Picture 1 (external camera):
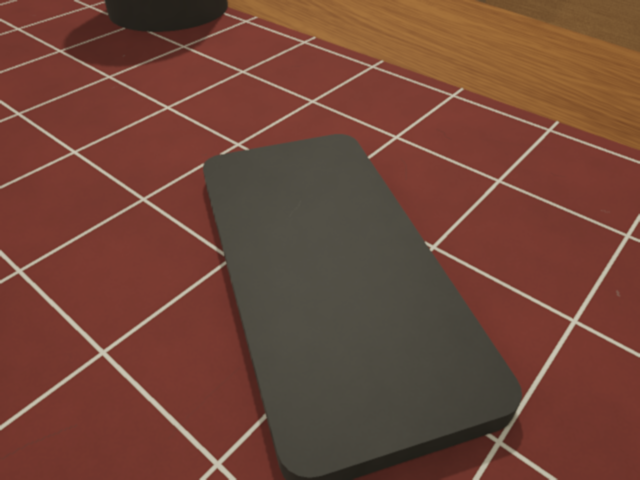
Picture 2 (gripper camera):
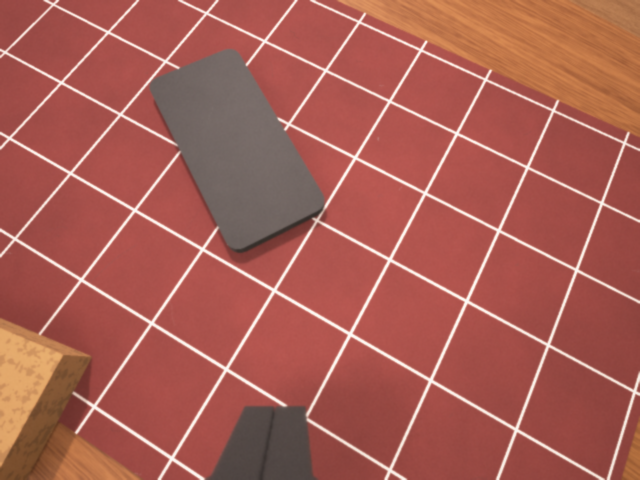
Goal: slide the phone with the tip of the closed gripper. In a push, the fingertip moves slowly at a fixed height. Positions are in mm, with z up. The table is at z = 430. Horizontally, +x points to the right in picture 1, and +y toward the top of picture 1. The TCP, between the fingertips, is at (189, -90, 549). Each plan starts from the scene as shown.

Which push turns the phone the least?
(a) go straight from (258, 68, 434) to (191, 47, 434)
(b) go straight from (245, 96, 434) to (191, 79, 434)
(b)
